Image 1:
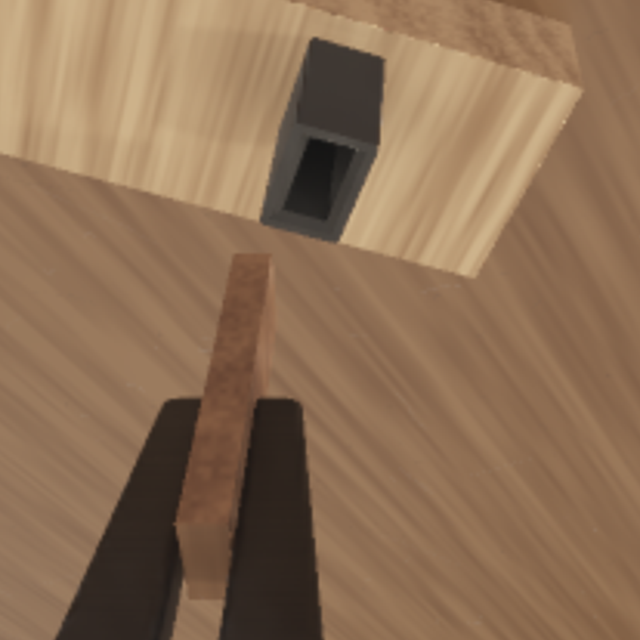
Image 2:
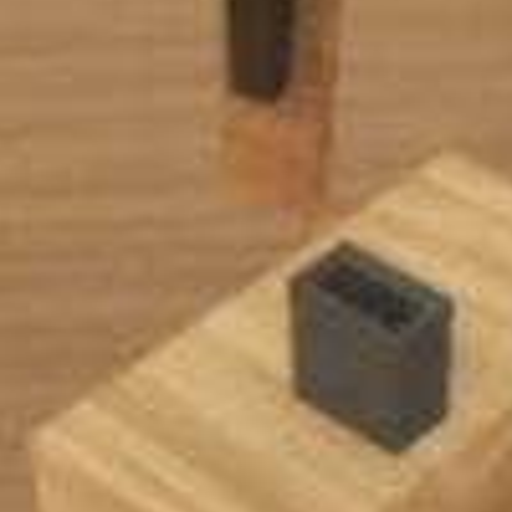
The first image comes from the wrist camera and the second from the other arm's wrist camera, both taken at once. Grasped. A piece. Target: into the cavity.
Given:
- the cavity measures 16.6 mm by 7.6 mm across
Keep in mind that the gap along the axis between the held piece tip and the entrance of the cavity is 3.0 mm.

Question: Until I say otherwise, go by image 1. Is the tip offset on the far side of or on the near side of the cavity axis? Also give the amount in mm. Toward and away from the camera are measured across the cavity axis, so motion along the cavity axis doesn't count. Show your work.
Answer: Image 1: tip at (255, 288), cavity at (317, 186)
Image 2: tip at (273, 200), cavity at (370, 289)
Let g be the gap along the axis, d the offset away from image 1's camera, and s the offset to the right in image 1
s ≈ -6.9 mm
In image 1 it looks 18.3 mm out along the axis: 0.69 g + 0.72 d + 0.02 s = 18.3
In image 2 it looks -15.1 mm across the axis (right is positive): -0.83 d - 0.55 s = -15.1
Solving: g = 3.0 mm, d = 22.8 mm
Answer: 22.8 mm to the far side
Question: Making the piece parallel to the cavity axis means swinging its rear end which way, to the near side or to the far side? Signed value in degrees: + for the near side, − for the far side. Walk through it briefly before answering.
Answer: Tip at (255, 288)
30 mm back along its center line: (229, 441)
If it were straight, that would be at (222, 454)
The difference has a component of 12.9 px to the near side
At about 4.02 px/mm, that's 12.9 / 4.02 = 3.2 mm
Its rear end leans asin(3.2 / 30) = 6° that way, so its tip points to the far side
Answer: -6
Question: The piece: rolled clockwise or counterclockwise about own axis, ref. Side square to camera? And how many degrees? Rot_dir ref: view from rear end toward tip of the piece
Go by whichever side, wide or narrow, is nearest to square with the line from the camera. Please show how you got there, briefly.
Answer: Across its tip, its midline runs from (237, 288) to (274, 288)
Square to the camera, that would run from (237, 286) to (274, 291)
So it's rolled about 11° counterclockwise
Answer: 11 deg counterclockwise
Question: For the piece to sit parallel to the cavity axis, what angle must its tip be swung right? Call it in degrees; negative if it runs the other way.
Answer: 1
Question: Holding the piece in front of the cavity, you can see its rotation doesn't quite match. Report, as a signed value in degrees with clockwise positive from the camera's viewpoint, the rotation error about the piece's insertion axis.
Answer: -19 degrees
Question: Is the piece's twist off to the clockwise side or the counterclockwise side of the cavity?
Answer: counterclockwise
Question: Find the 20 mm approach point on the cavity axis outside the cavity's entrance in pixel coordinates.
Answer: (302, 285)
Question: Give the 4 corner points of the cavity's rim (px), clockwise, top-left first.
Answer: (308, 142), (355, 155), (325, 227), (280, 215)
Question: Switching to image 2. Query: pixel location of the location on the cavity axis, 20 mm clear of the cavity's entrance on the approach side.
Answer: (370, 178)
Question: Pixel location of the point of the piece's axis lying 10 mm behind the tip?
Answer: (276, 148)
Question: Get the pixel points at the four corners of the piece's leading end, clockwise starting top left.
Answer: (237, 172), (327, 203), (310, 227), (220, 196)
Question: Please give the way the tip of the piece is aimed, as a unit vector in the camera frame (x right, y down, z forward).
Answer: [-0.07, 0.60, 0.80]
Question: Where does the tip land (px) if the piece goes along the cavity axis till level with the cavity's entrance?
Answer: (274, 215)
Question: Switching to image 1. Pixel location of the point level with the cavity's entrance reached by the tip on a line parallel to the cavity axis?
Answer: (258, 275)
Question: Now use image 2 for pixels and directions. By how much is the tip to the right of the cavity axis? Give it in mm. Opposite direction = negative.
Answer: -14.5
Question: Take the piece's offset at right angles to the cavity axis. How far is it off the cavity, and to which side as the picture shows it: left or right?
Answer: 14.5 mm to the left
